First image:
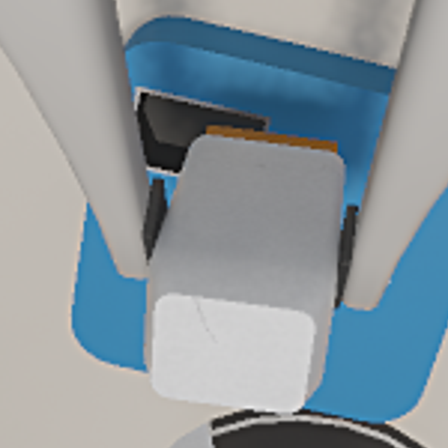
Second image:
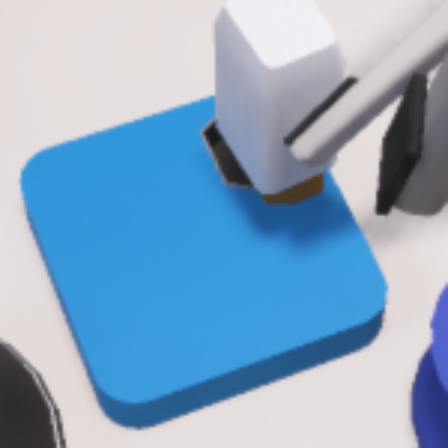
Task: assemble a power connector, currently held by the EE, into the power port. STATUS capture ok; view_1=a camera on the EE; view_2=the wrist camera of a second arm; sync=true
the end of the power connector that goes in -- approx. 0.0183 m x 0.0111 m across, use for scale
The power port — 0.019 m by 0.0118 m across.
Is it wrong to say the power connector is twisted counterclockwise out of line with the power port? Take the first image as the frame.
No
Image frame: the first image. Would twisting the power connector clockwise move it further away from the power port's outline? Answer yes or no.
No
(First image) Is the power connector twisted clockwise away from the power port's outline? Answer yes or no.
No
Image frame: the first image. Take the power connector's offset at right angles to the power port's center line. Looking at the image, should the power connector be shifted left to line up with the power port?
Yes
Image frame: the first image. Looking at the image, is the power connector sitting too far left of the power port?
No
